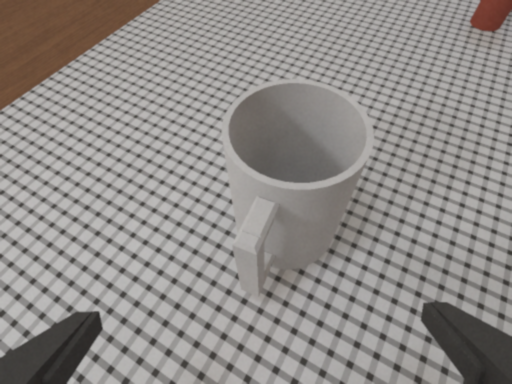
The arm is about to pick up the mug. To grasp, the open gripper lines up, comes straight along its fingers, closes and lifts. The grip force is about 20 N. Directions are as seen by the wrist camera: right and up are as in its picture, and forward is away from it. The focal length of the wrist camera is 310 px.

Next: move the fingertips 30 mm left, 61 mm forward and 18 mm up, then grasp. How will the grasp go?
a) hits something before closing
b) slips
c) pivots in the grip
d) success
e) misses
d
